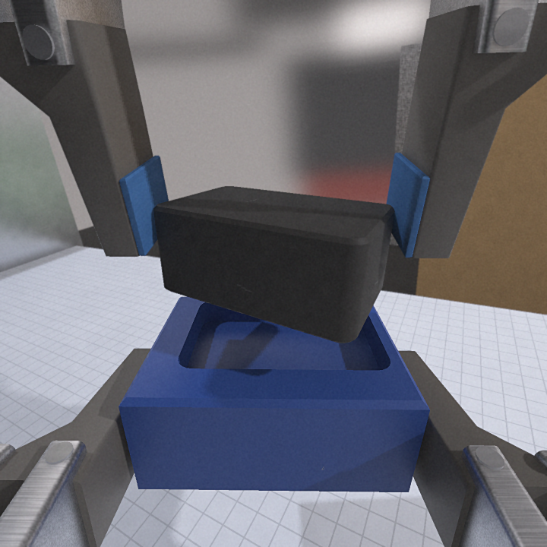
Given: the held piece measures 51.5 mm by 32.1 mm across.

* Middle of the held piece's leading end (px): (274, 287)
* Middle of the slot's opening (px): (282, 329)
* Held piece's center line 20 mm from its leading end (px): (275, 214)
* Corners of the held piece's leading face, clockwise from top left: (163, 289), (229, 252), (380, 285), (348, 346)
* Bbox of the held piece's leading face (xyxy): [163, 252, 380, 346]
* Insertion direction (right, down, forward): [0.00, 0.92, 0.40]
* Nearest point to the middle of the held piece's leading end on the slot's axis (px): (283, 286)
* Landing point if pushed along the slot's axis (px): (273, 331)
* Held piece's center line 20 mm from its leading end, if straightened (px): (274, 214)
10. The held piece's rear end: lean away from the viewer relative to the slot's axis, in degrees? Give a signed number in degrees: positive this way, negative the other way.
-1
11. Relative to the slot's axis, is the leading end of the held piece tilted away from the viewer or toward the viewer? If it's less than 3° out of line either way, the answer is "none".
none
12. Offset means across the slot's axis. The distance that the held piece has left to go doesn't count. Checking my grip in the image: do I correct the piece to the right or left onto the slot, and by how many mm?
Right, 2.6 mm
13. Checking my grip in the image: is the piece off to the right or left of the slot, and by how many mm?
Left, 2.6 mm
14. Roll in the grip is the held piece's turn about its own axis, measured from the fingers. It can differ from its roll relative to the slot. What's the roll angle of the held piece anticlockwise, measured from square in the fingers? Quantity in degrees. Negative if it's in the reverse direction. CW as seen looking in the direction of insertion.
-25
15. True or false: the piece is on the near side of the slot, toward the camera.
True
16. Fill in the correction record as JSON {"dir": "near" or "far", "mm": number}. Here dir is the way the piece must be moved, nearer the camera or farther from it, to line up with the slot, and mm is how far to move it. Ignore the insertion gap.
{"dir": "far", "mm": 0.8}
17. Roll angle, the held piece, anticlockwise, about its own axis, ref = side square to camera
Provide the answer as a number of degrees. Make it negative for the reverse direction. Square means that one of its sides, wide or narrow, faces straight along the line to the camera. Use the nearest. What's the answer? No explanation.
-27
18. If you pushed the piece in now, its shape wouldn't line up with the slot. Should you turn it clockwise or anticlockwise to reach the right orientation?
Turn it anticlockwise.
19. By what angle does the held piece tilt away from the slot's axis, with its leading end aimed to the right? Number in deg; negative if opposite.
0
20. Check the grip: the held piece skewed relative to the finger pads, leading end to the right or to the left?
Left
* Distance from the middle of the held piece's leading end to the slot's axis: 2.7 mm
